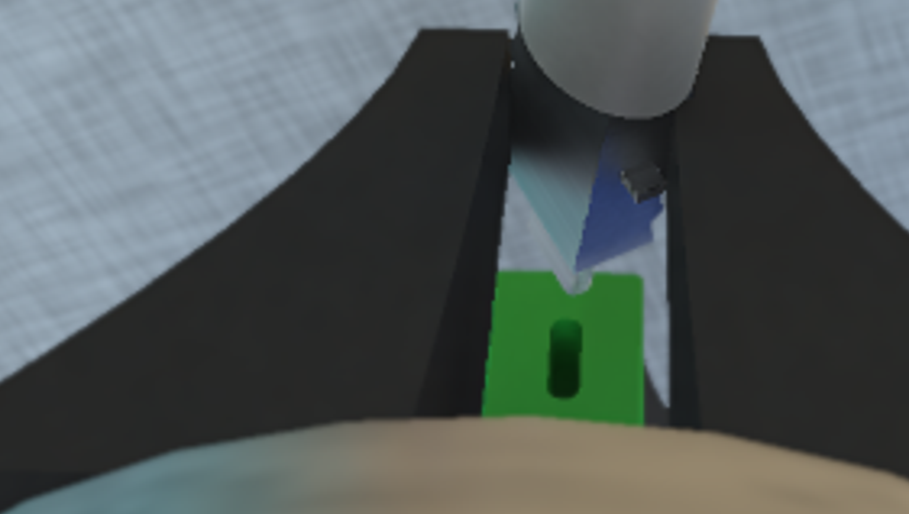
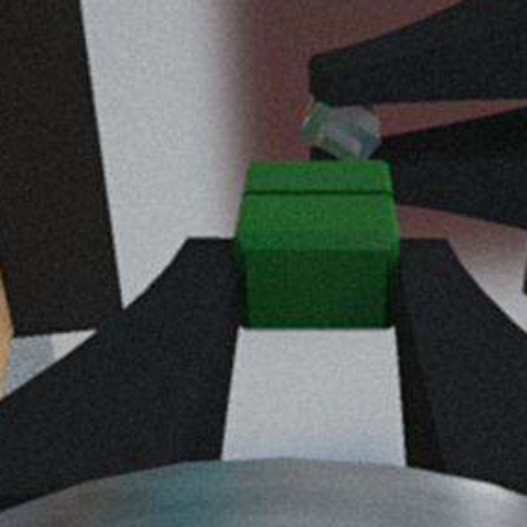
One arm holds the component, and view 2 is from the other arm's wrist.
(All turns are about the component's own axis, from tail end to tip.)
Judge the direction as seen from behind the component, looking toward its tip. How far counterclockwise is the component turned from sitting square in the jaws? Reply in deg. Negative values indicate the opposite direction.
31
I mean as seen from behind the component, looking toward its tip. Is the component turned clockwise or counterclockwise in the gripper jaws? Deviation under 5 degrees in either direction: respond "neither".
counterclockwise
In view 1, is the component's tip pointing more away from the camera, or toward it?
away
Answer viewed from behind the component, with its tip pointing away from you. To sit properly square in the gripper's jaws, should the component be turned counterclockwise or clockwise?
clockwise
